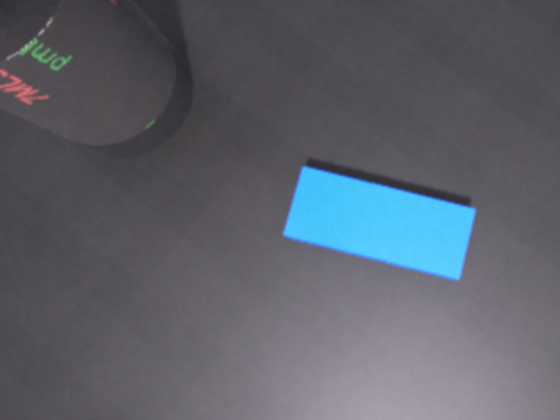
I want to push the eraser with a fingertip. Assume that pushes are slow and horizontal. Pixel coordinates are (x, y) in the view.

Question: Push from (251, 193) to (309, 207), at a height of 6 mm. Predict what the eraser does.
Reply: It slides along with almost no turn.
